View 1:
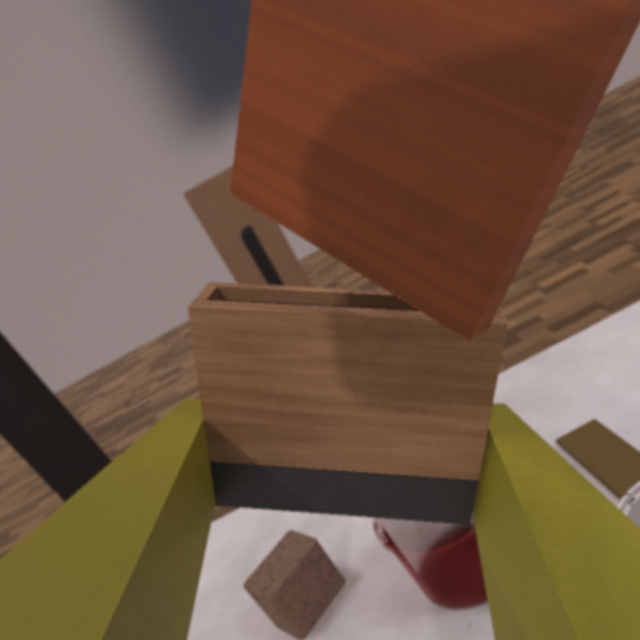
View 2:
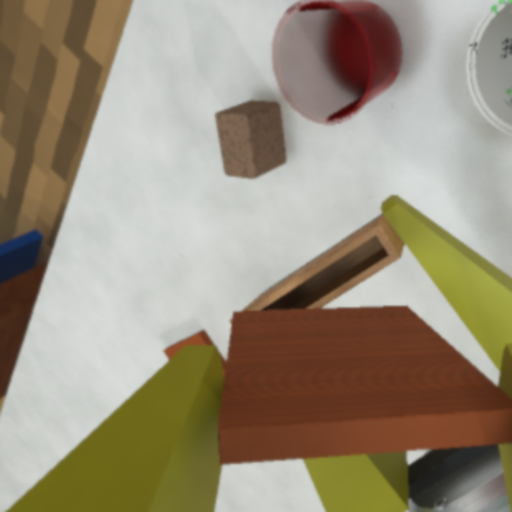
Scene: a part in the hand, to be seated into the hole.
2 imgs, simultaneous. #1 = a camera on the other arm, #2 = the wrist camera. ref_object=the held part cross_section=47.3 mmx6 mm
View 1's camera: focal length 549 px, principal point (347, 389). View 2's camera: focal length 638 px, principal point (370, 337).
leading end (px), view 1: (348, 256)
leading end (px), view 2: (322, 318)

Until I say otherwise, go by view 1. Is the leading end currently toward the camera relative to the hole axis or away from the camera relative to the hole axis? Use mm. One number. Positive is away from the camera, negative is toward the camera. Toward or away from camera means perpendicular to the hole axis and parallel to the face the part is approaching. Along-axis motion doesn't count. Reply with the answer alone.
-7

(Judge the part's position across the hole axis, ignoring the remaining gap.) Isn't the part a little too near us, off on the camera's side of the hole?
Yes
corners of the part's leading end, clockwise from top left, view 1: (229, 193), (256, 189), (488, 329), (469, 342)

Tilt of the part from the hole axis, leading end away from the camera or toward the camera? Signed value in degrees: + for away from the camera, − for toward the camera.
8

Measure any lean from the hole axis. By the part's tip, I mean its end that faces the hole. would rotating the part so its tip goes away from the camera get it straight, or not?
no
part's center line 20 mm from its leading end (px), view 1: (386, 117)
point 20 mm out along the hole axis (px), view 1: (350, 178)

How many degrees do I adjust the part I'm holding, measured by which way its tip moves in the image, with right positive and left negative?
13°
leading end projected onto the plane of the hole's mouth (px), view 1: (347, 316)
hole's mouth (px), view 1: (347, 300)
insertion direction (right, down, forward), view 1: [-0.02, 0.86, 0.51]
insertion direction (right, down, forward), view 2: [0.09, -0.28, 0.96]
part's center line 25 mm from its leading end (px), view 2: (333, 342)

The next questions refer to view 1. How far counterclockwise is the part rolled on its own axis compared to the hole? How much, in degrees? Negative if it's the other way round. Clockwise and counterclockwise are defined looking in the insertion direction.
-33
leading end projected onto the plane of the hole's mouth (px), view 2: (327, 310)
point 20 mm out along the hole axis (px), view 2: (298, 306)

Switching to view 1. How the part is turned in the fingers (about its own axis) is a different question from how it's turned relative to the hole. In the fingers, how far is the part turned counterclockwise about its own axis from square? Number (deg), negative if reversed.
0
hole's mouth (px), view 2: (312, 290)

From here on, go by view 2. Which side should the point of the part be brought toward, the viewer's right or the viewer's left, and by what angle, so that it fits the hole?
The viewer's right, 15°

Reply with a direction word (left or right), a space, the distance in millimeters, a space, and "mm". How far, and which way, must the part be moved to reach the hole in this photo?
left 4 mm
